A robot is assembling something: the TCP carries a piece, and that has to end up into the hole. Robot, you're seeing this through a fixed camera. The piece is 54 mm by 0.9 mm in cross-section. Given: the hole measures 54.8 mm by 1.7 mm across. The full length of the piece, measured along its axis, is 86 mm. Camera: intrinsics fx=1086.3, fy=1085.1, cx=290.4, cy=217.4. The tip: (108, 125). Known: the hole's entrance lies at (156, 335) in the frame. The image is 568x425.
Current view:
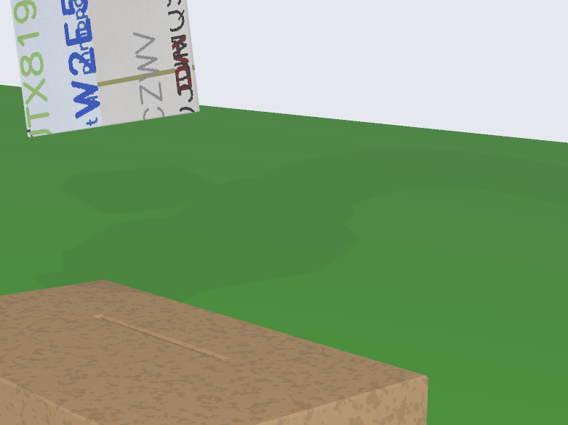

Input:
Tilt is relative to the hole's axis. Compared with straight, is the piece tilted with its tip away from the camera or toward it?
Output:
It's tilted with its tip toward the camera.
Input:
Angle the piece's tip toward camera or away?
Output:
away
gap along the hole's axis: 56 mm
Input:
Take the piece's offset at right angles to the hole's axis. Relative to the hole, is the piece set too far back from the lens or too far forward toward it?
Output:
Too far forward toward the lens, 18 mm.
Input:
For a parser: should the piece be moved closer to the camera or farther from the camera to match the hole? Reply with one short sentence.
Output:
It should be moved farther from the camera.
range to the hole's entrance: 28.6 cm
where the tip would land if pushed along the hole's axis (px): (110, 355)
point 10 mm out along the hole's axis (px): (156, 298)
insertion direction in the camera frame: [-0.02, 0.99, 0.15]
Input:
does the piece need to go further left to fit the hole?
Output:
no
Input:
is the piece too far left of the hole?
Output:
yes
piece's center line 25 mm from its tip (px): (95, 18)
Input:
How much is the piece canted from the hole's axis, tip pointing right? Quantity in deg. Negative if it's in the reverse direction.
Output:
7
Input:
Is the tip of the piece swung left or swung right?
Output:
It's swung right.
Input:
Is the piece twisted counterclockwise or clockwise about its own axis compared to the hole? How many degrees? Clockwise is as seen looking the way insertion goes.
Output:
counterclockwise, 14°
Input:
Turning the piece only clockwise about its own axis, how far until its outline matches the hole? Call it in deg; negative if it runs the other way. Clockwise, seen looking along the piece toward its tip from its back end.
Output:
14
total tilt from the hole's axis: 10°
